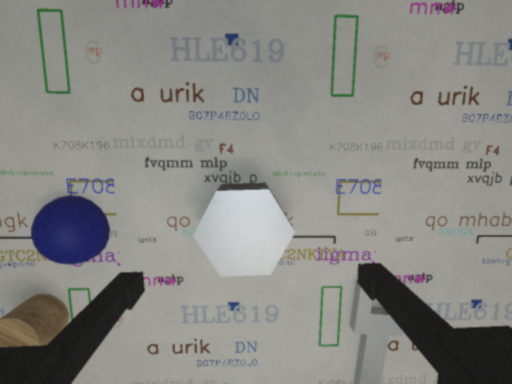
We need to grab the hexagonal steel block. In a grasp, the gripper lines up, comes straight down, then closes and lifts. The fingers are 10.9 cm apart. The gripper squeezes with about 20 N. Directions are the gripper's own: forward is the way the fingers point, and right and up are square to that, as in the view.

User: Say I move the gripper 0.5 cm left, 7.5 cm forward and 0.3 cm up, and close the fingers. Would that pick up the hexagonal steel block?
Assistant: Yes
